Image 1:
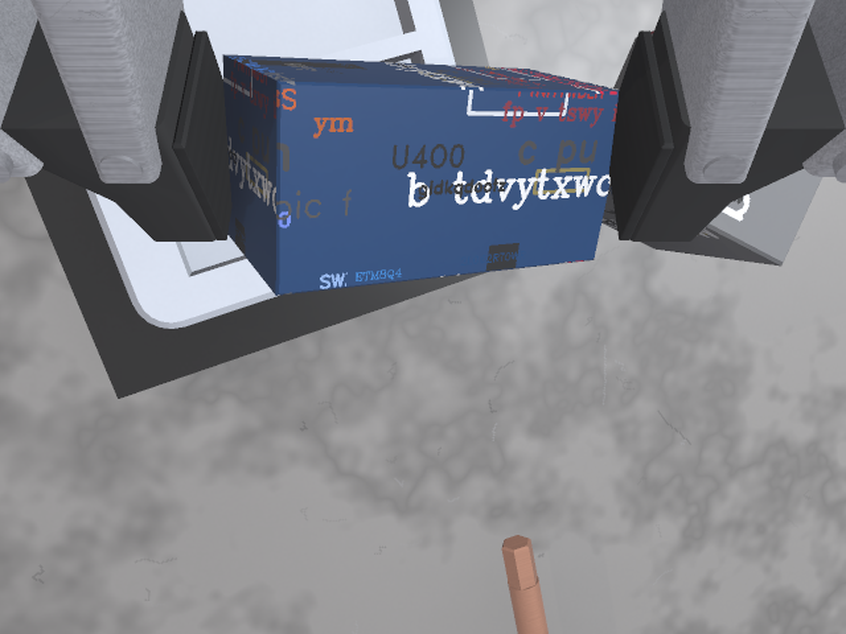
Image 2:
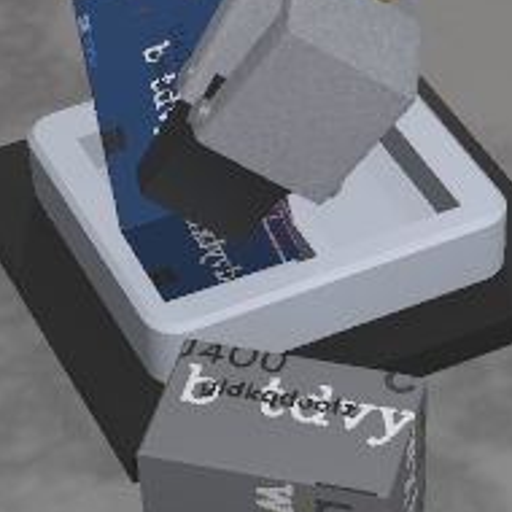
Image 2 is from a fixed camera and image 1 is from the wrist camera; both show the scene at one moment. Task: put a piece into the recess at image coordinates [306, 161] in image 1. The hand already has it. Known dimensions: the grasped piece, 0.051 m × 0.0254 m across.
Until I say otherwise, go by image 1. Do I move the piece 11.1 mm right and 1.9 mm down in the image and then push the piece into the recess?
Not yet. That move goes the wrong way. Swing the piece's tail end 14 degrees left and 16 degrees up in the image, pivoting on its leading end. Turn it 16 degrees counterclockwise, as seen from its tail end. Shift the piece 11.1 mm left and 1.9 mm down in the image. Then slide it straight in.
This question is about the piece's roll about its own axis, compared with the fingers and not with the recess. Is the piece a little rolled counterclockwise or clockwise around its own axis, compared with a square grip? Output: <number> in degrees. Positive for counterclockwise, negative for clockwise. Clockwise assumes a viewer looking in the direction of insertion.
-6
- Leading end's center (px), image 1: [386, 146]
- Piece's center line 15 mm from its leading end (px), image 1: [431, 169]
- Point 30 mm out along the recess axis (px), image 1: [327, 152]
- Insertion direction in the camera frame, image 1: [-0.25, -0.17, 0.95]
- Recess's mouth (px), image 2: [193, 195]
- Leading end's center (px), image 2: [206, 163]
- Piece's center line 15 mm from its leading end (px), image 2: [181, 116]
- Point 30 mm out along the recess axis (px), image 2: [183, 64]
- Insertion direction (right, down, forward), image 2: [0.04, 0.65, 0.76]
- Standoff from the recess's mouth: 16.3 mm
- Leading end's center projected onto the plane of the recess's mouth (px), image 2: [211, 233]
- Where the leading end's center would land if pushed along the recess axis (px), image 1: [368, 151]
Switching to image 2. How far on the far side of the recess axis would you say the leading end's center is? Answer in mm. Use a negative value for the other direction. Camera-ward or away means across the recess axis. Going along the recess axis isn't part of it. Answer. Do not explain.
-10.9
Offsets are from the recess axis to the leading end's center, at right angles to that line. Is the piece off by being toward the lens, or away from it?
Toward the lens, 10.9 mm.
